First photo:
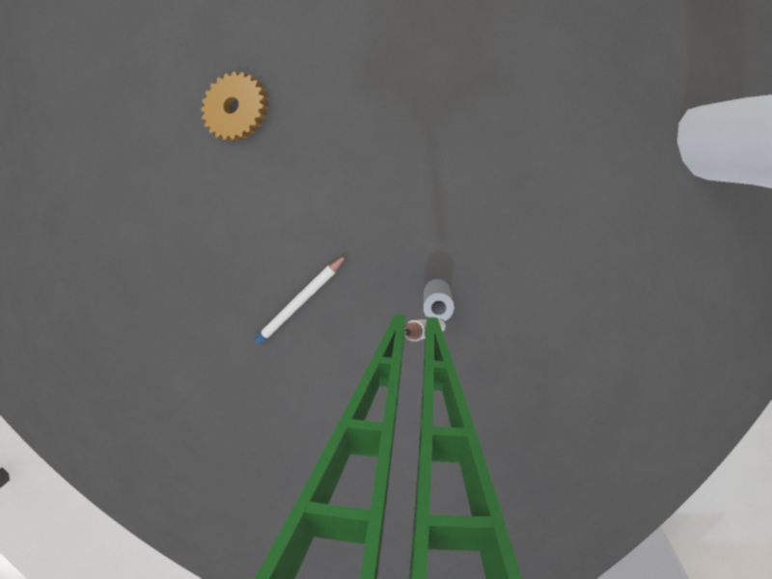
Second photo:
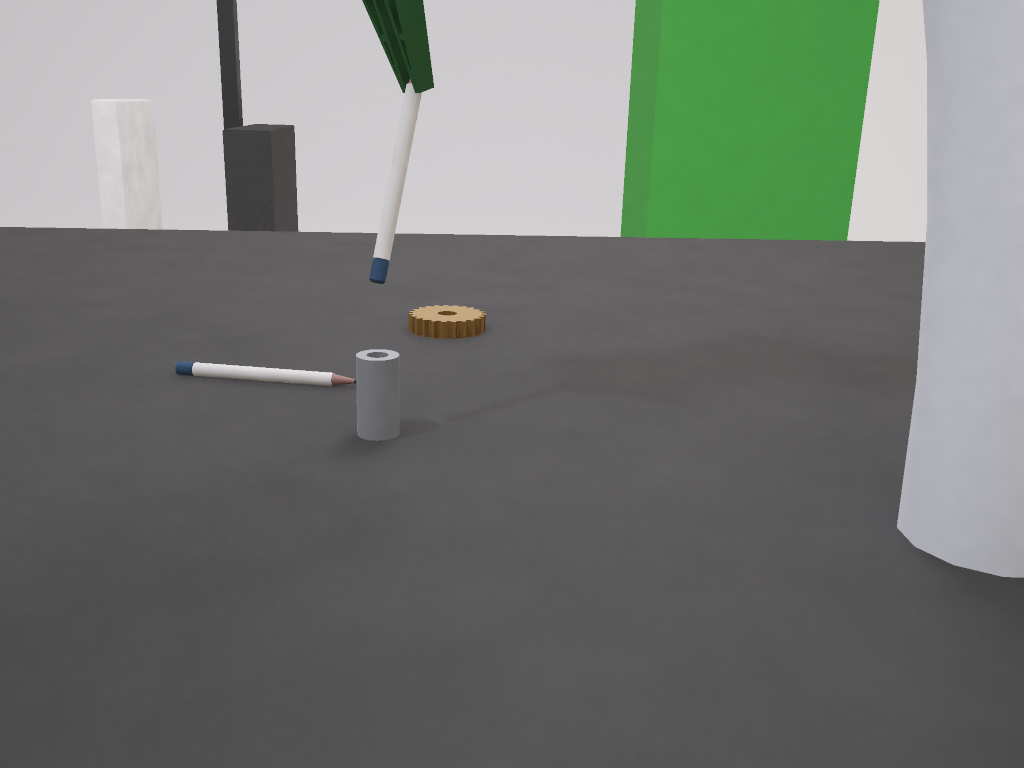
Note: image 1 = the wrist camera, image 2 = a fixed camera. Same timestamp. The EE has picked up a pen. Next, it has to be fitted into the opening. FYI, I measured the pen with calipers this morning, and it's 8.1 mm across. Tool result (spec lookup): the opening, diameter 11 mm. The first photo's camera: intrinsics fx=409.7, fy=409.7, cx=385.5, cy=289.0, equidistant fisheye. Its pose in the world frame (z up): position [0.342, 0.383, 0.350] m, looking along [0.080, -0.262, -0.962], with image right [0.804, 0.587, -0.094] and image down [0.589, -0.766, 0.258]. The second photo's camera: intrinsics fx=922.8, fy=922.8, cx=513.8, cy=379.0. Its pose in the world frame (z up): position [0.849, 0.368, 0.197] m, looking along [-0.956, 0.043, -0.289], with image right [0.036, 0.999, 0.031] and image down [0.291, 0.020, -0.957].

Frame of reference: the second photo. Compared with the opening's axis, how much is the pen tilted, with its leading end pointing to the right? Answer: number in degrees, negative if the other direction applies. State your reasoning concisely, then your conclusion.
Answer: Leading end at (376, 282)
50 mm back along its center line: (396, 182)
If it were straight, that would be at (375, 178)
The difference has a component of 20.9 px to the right
At about 2.1 px/mm, that's 20.9 / 2.1 = 10.0 mm
Its back end leans asin(10.0 / 50) = 12° that way, so its leading end points to the left
=> -12
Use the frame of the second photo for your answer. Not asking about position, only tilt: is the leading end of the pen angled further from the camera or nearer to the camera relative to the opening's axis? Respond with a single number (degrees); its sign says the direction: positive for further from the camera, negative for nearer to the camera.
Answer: -17
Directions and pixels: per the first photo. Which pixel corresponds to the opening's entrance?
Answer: (438, 307)
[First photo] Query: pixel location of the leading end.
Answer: (440, 325)
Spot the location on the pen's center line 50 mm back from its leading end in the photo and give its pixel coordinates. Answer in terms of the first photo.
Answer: (430, 327)
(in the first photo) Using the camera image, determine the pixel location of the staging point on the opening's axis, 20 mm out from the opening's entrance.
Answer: (439, 316)
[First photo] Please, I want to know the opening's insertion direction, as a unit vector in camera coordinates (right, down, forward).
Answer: [0.09, -0.26, 0.96]
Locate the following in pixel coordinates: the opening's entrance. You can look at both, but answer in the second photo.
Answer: (377, 354)
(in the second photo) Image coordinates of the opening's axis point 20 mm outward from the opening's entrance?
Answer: (377, 315)
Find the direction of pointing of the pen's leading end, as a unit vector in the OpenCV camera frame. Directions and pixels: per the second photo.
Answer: [-0.18, 0.98, -0.03]
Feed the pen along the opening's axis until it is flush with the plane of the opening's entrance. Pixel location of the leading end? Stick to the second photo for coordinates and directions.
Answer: (377, 354)
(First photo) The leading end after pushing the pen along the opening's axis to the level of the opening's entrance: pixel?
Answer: (438, 307)
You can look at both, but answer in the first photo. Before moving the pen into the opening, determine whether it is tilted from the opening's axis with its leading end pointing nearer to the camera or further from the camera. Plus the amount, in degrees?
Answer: Further, 19°
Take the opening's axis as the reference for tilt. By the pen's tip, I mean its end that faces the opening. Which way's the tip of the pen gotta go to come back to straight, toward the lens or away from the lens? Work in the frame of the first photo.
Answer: Toward
